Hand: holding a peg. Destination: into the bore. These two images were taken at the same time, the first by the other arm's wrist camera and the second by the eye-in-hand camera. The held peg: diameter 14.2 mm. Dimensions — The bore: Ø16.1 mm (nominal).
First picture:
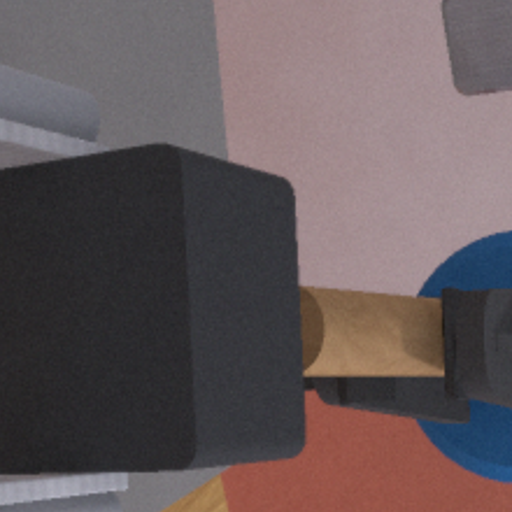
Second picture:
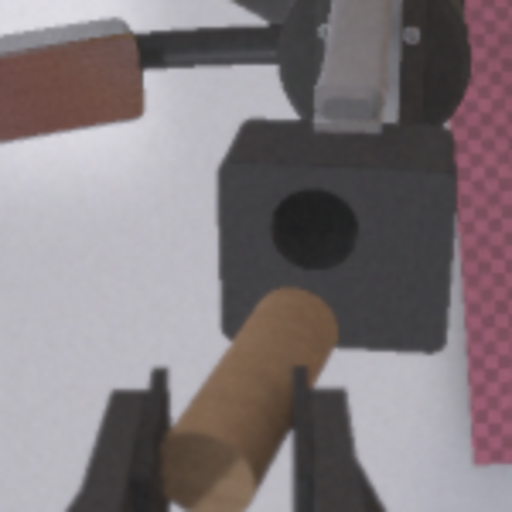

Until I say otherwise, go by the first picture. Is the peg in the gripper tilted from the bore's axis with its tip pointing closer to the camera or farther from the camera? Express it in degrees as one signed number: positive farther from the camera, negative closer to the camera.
10
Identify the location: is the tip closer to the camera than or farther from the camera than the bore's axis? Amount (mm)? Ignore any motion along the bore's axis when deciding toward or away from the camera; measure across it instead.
closer, 1.2 mm
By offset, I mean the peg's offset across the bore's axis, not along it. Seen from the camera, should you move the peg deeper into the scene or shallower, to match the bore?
Deeper
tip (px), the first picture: (289, 330)
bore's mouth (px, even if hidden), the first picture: (187, 282)
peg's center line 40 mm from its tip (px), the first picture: (431, 337)
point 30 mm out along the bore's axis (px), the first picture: (296, 295)
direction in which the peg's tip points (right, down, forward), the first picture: [-0.60, 0.07, -0.80]
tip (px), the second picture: (295, 327)
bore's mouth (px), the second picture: (314, 230)
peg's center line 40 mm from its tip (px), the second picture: (208, 469)
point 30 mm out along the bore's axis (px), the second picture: (295, 306)
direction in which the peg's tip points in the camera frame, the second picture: [0.31, -0.46, 0.83]
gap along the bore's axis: 26.7 mm
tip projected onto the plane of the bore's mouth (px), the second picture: (312, 258)
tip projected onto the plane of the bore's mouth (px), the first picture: (191, 323)
